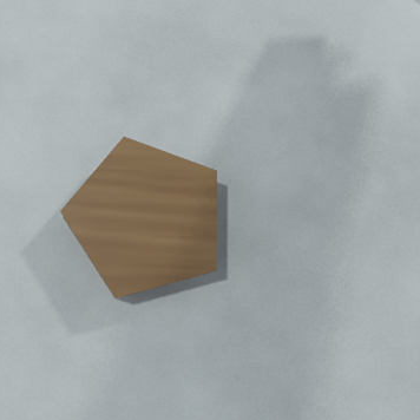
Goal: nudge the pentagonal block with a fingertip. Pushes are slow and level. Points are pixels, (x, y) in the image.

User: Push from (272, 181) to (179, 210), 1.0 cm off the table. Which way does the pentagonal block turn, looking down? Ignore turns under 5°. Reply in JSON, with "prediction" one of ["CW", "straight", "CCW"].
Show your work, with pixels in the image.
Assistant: In the image, it goes mostly left.
The center of mass is at (144, 219).
The push's line passes through the center of mass.
Pushing left, through the center of mass, slides it with almost no turn.
Answer: {"prediction": "straight"}
